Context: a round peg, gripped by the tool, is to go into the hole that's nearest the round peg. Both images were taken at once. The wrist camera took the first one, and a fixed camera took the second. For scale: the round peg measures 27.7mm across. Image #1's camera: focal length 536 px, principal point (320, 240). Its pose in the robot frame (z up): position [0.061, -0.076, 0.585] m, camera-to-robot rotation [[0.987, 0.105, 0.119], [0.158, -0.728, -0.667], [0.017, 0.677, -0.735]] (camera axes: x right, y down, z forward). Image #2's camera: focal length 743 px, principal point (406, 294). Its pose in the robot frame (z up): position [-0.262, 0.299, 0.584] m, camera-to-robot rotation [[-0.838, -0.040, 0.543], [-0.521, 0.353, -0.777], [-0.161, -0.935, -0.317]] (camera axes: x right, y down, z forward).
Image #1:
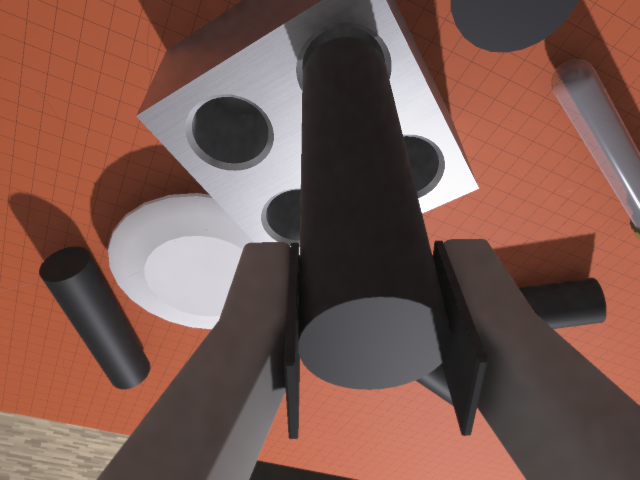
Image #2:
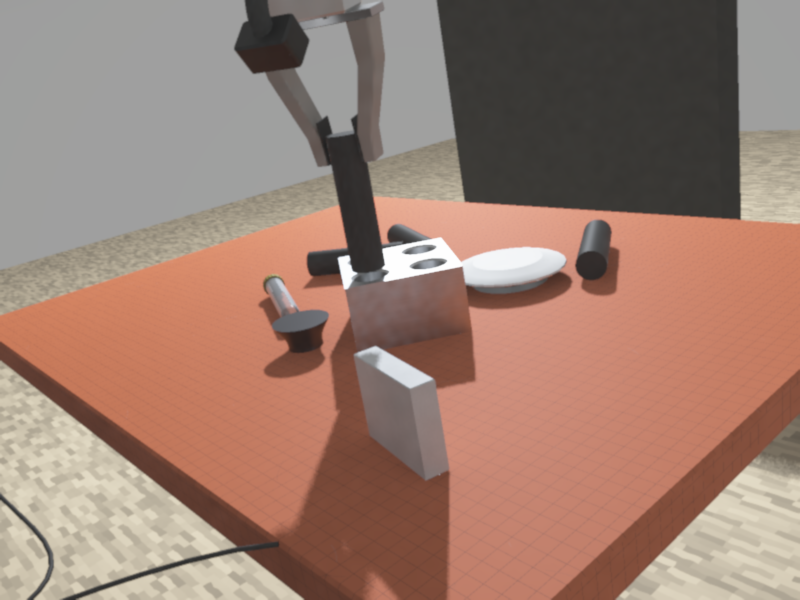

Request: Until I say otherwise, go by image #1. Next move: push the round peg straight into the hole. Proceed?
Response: Yes. It's lined up and straight, so slide it straight in.
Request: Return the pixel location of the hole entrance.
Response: (343, 70)
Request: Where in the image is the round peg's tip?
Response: (344, 78)
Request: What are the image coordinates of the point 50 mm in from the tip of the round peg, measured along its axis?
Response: (354, 167)
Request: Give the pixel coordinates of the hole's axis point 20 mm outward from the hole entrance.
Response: (347, 99)
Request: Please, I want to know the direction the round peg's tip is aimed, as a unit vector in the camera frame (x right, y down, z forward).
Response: [-0.02, -0.68, 0.74]
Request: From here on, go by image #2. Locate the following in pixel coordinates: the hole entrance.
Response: (370, 275)
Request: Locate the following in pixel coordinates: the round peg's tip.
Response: (368, 267)
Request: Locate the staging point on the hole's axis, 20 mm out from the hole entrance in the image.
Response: (365, 251)
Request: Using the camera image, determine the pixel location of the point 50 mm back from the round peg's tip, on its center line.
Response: (357, 206)
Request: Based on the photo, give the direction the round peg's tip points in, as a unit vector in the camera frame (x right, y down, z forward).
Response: [0.16, 0.93, 0.32]
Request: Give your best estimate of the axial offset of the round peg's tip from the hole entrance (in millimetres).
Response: 6.5 mm
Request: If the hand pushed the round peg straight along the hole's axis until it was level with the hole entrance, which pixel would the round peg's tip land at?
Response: (370, 275)
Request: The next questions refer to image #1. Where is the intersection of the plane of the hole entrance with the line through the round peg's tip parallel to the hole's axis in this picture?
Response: (343, 70)
